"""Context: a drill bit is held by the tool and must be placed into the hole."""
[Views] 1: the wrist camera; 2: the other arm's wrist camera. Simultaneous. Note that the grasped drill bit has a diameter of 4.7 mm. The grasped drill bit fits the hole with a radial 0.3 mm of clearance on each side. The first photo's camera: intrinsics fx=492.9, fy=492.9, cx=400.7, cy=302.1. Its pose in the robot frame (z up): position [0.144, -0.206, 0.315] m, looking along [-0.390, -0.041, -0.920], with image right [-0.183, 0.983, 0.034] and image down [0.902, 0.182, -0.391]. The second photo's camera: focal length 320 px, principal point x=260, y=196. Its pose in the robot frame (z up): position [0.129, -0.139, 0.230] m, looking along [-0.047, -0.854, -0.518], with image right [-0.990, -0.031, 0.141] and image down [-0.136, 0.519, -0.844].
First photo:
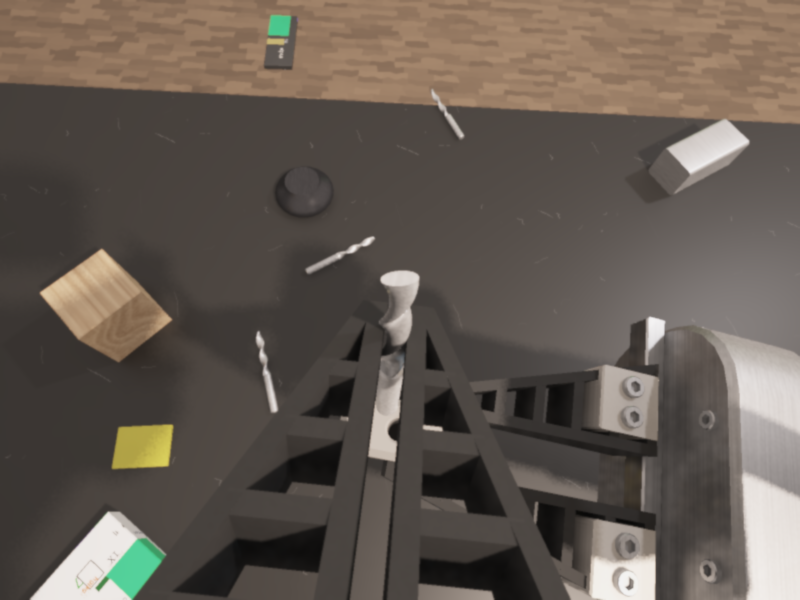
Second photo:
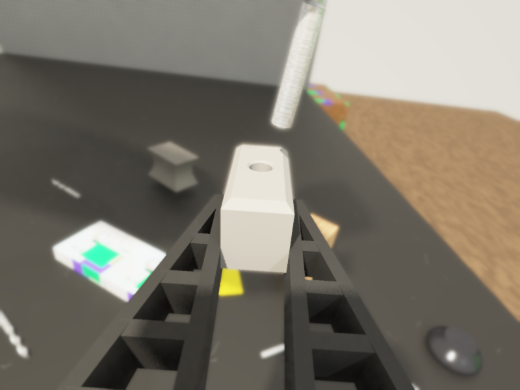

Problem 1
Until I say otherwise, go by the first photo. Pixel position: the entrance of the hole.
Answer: x=398, y=429
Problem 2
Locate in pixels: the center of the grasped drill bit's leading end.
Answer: x=386, y=405
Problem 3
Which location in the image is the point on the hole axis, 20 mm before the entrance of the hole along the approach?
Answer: x=398, y=421
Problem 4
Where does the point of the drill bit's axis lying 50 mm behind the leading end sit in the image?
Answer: x=398, y=296
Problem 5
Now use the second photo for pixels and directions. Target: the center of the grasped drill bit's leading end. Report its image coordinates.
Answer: x=280, y=125
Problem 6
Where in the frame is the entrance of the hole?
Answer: x=261, y=165
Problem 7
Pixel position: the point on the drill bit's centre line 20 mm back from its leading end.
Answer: x=307, y=29
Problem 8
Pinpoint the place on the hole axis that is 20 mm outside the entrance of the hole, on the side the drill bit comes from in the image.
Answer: x=267, y=75
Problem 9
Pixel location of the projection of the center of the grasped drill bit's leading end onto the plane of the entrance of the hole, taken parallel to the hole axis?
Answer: x=277, y=160
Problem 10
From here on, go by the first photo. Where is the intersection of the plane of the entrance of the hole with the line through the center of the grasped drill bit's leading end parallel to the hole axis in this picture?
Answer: x=387, y=410
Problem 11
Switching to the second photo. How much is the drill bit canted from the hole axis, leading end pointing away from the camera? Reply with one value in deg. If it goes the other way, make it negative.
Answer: 1
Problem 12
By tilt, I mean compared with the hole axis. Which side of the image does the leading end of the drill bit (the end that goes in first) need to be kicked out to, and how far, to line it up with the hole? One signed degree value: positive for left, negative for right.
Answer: -10°
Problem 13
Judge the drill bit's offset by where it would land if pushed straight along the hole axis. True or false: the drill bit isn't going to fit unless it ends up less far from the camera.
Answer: True
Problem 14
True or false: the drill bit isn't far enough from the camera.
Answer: False
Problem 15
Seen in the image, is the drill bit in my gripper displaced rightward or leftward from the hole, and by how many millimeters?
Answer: Rightward, 3.7 mm
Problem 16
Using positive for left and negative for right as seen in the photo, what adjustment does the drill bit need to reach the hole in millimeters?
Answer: +3.7 mm
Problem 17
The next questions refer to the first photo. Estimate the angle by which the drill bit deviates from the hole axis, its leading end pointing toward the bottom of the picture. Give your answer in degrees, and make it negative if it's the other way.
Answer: 9
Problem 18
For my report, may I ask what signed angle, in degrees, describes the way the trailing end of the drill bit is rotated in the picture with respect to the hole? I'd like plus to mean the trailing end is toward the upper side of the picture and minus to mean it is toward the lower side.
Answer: +9°
